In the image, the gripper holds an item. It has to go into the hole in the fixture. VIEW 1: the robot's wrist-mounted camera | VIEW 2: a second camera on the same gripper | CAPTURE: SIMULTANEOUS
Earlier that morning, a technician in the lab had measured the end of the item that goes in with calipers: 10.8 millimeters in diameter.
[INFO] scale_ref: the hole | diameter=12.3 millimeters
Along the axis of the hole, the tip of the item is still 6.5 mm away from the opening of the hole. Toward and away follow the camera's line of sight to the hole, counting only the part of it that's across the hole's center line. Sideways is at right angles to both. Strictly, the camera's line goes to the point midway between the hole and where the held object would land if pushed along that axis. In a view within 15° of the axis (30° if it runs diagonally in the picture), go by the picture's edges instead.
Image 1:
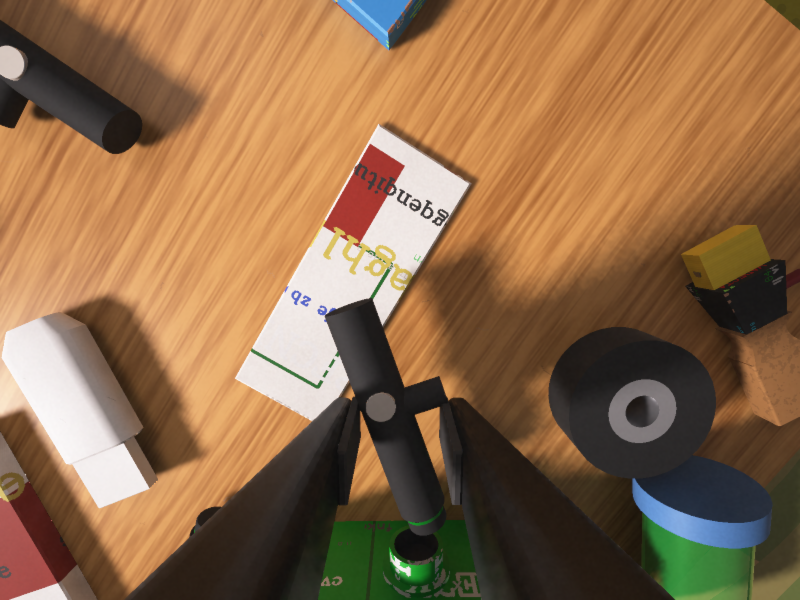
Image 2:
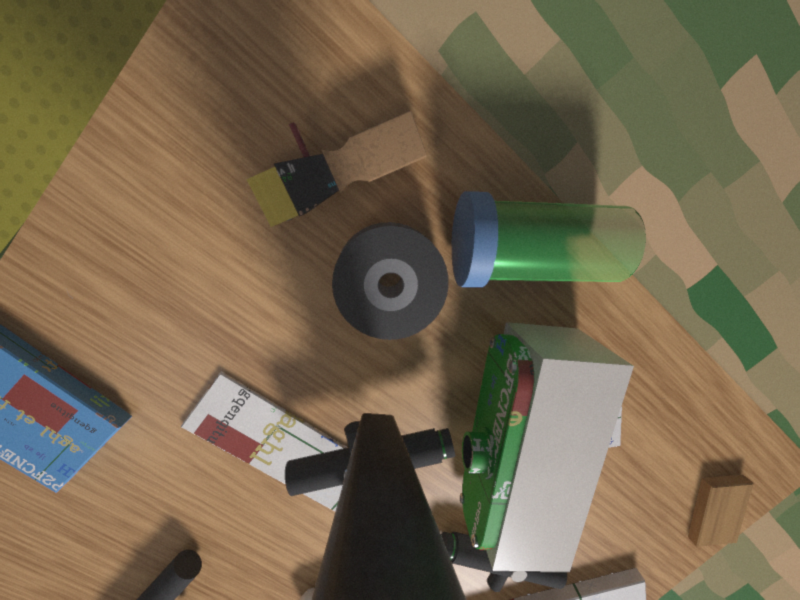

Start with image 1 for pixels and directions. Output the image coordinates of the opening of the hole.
(416, 543)
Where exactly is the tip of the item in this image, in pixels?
(428, 521)
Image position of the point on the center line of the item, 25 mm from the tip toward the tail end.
(398, 441)
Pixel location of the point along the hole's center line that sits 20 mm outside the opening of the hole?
(416, 478)
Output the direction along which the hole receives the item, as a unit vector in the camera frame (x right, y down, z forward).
[0.01, 0.99, 0.17]
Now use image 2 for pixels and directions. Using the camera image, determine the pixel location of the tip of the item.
(451, 442)
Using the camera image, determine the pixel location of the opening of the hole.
(467, 451)
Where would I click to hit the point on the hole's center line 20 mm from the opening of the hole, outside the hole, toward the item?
(416, 448)
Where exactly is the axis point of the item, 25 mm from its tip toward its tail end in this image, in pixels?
(388, 456)
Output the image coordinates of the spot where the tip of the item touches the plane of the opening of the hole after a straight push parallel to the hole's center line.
(468, 442)
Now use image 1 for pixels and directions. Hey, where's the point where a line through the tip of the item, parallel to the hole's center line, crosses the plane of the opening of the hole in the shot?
(428, 541)
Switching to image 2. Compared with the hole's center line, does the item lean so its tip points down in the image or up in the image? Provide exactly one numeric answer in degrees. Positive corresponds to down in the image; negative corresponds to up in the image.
-14
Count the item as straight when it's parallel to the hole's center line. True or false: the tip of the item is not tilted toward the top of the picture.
False
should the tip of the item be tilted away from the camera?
yes
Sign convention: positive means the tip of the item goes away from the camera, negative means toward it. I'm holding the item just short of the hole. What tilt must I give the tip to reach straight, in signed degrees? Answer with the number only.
12
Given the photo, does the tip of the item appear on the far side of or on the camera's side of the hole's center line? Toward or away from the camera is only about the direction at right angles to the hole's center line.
camera's side
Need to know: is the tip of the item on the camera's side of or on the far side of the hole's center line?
camera's side
